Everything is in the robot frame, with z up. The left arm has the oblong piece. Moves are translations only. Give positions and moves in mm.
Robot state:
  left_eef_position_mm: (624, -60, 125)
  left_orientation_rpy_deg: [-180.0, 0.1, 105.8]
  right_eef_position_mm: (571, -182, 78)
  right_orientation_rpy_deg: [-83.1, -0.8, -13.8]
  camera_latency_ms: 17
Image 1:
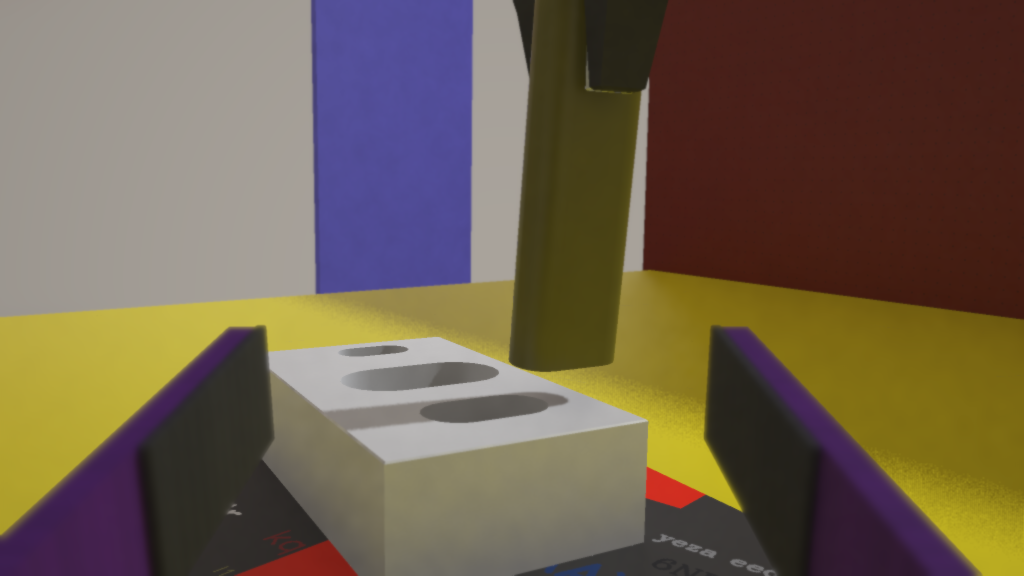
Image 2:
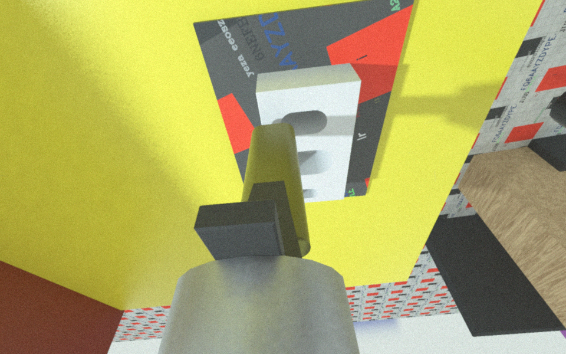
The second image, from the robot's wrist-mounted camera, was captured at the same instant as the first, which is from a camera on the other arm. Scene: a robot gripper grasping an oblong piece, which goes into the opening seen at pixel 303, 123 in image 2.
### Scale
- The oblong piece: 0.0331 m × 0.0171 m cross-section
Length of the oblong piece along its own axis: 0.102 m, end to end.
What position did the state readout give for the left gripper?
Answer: (624, -60, 125)
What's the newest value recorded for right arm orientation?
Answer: [-83.1, -0.8, -13.8]
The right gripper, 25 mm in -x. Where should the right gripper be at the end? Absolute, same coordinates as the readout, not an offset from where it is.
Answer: (546, -182, 78)
